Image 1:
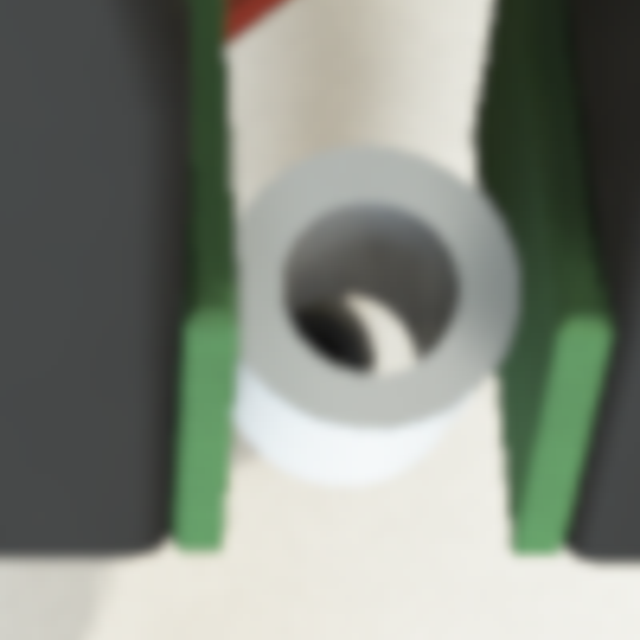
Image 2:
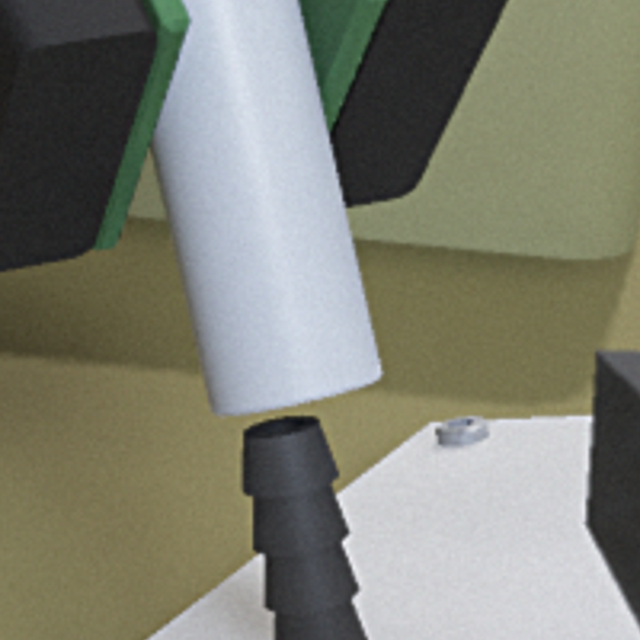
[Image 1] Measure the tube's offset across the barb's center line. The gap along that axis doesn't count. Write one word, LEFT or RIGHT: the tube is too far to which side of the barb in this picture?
RIGHT
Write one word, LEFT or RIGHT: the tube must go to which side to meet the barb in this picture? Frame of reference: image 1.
LEFT
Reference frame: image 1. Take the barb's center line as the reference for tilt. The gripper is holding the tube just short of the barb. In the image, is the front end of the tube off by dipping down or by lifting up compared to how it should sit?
down
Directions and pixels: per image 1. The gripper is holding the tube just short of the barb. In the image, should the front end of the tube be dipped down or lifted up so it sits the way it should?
up
